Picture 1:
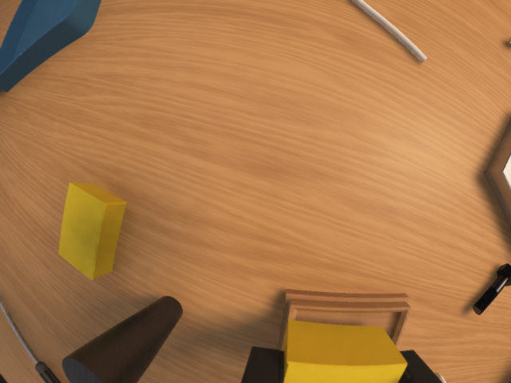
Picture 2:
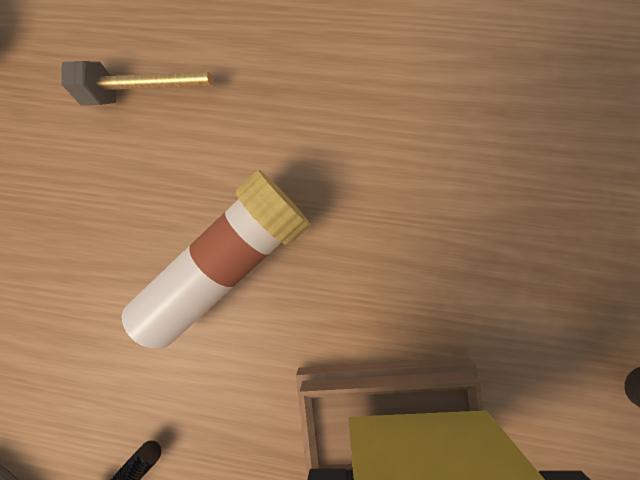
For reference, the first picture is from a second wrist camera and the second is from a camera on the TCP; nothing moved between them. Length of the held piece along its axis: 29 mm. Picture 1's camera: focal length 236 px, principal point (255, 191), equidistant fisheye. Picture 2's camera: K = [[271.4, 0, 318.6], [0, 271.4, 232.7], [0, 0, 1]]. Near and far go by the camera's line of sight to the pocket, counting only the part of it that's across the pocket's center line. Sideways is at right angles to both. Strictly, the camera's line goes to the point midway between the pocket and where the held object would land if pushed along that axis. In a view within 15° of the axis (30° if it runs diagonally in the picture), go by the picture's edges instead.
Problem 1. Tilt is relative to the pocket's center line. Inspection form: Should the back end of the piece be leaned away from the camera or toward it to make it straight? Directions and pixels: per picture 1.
The back end should be leaned 3° away from the camera.
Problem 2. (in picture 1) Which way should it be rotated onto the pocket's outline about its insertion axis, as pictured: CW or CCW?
CCW
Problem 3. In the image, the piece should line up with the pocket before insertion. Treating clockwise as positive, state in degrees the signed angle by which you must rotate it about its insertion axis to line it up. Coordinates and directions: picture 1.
-2°
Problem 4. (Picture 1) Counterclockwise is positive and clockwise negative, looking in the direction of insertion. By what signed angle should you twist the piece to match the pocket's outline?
+2°
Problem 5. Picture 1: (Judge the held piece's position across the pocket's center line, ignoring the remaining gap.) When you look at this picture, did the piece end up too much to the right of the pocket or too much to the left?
left
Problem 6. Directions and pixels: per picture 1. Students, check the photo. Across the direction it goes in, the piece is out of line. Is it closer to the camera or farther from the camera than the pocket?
Closer
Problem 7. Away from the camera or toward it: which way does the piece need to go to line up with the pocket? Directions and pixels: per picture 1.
away
